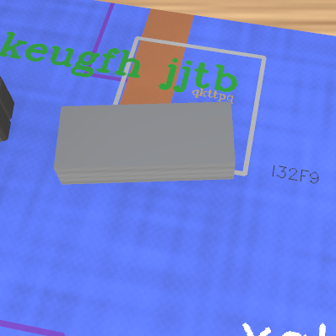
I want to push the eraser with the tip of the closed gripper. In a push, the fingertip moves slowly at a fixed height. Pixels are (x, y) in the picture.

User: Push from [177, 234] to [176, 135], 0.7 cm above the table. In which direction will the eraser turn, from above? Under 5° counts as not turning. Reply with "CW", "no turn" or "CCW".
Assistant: CCW
